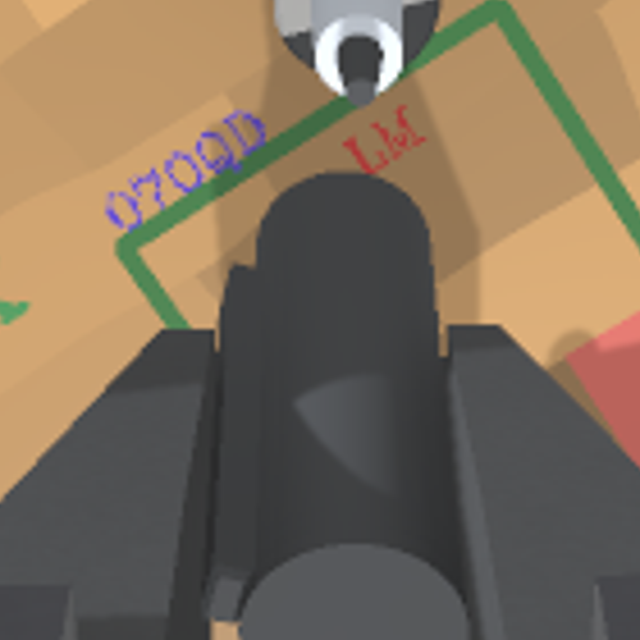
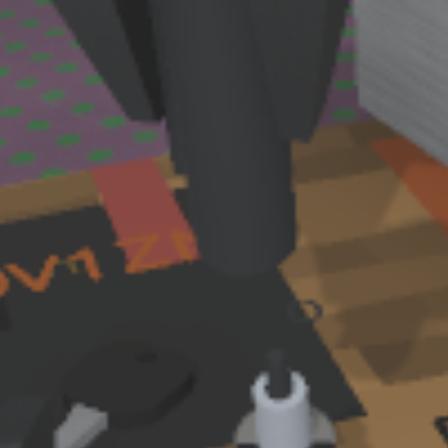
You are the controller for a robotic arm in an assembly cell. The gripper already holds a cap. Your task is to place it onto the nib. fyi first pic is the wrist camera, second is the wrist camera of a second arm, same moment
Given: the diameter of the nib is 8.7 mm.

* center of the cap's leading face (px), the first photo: (343, 247)
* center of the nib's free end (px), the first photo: (360, 93)
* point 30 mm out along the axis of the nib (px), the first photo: (368, 262)
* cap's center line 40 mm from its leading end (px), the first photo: (351, 559)
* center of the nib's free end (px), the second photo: (276, 355)
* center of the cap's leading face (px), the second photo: (246, 240)
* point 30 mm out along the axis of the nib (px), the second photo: (260, 203)
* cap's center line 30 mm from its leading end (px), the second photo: (226, 59)
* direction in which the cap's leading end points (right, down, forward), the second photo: [0.05, 0.61, 0.79]
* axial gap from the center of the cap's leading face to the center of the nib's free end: 24.5 mm
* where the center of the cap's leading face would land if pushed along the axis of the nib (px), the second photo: (260, 362)
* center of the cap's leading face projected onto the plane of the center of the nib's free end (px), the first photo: (339, 111)

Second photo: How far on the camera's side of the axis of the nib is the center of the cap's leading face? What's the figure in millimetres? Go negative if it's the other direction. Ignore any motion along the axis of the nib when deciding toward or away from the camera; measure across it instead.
1.0

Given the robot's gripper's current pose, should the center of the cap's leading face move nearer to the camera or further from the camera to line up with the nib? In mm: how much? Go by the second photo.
further, 1.0 mm

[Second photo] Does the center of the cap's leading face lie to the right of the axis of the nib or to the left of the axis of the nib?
left

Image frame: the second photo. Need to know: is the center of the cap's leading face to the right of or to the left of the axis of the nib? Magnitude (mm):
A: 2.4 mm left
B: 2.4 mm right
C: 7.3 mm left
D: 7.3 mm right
A

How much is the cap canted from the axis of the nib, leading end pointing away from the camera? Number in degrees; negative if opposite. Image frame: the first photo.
0
